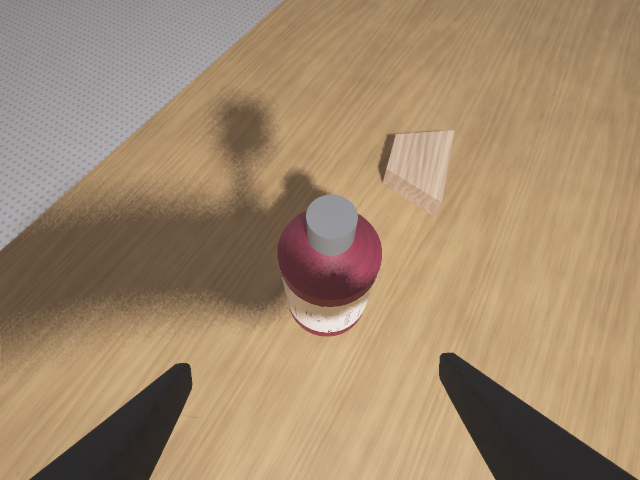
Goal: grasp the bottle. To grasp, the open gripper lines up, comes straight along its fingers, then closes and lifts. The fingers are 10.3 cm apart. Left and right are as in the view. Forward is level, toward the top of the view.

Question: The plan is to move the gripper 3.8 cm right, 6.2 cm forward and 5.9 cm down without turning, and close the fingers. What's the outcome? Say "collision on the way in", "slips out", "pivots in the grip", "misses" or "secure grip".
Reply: collision on the way in

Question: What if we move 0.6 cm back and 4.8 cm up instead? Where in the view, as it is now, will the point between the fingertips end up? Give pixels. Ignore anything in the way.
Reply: (315, 369)

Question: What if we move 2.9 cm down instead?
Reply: (316, 379)

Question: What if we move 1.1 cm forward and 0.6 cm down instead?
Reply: (316, 345)

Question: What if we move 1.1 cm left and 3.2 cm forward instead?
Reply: (291, 296)

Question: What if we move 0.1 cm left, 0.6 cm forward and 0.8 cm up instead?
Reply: (313, 351)

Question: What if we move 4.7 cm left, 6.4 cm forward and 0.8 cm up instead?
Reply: (219, 226)

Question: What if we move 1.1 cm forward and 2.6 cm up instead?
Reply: (316, 328)

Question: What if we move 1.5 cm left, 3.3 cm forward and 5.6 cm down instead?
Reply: (291, 325)
